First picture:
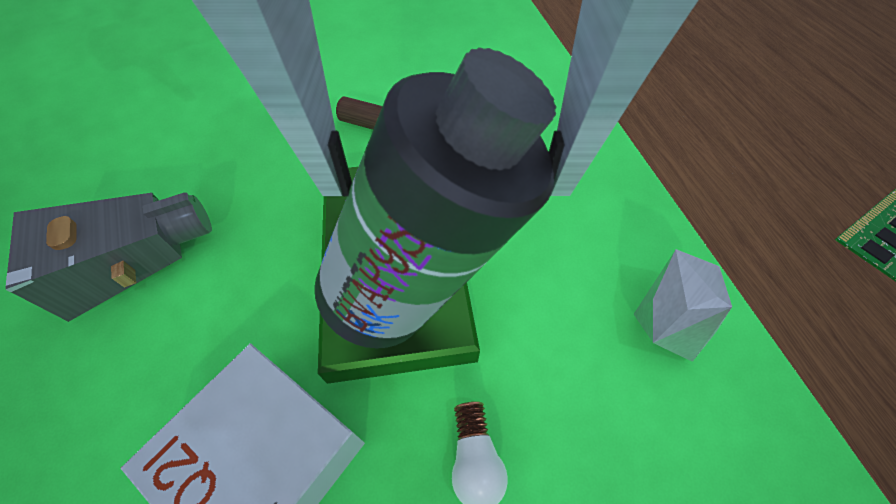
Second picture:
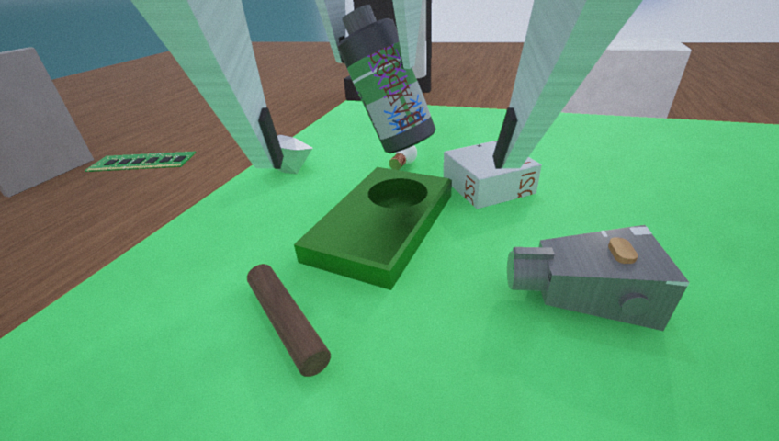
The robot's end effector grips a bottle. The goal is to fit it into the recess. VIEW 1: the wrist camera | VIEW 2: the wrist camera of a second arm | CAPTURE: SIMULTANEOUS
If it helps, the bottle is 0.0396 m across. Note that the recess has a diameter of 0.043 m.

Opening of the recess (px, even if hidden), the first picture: [387, 284]
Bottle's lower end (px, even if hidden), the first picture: [372, 294]
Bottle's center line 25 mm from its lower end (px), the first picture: [395, 259]
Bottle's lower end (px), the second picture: [411, 142]
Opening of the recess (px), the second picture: [397, 192]
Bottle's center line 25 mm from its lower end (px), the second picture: [396, 109]
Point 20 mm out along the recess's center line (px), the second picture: [396, 167]
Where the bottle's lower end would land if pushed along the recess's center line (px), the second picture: [411, 180]
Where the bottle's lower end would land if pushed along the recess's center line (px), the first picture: [383, 328]
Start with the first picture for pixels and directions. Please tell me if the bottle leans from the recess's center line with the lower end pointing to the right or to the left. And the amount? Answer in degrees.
24 degrees left
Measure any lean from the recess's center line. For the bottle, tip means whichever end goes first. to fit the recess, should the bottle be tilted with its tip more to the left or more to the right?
right
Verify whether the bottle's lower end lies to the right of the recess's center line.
No
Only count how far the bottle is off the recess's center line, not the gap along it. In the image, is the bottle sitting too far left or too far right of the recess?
Left
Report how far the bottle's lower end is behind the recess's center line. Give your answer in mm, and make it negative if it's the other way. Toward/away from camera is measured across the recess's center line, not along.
-19.4
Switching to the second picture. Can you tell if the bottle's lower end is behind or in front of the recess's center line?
Behind
